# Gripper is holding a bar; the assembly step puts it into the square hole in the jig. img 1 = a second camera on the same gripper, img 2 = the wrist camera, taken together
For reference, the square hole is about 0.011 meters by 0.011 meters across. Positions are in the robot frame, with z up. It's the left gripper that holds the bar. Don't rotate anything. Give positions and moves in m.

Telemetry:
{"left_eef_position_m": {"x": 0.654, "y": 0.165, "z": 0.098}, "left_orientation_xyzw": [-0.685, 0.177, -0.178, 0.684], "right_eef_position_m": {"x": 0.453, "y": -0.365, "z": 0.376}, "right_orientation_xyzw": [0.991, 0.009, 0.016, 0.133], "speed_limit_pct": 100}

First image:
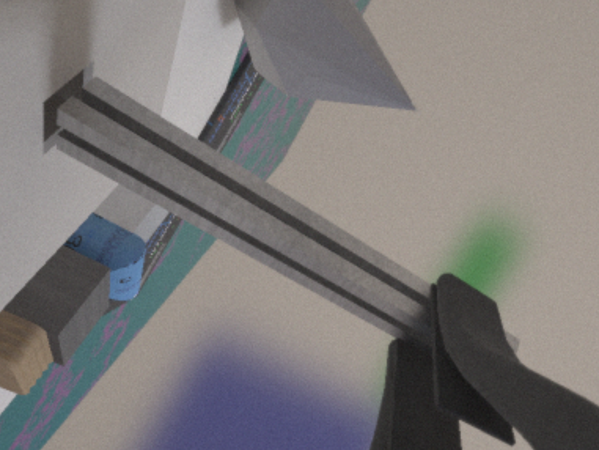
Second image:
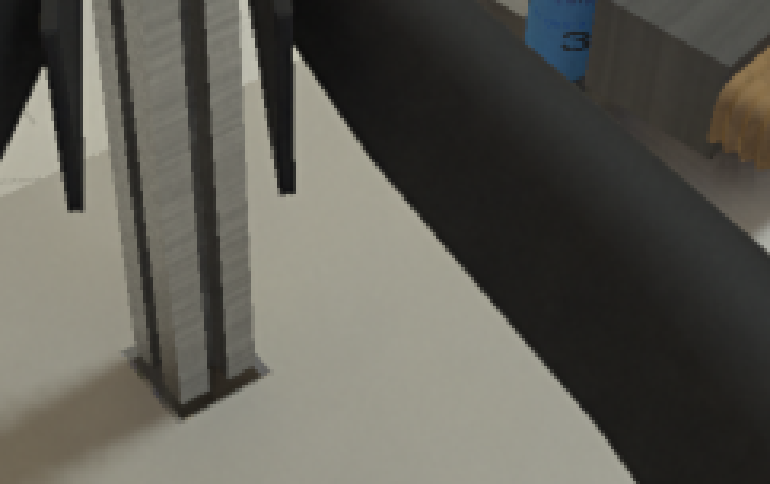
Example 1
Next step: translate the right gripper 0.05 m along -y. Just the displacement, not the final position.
{"x": 0.000, "y": -0.050, "z": 0.000}

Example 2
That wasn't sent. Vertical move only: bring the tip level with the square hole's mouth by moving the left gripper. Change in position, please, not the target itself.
{"x": 0.000, "y": 0.000, "z": -0.001}
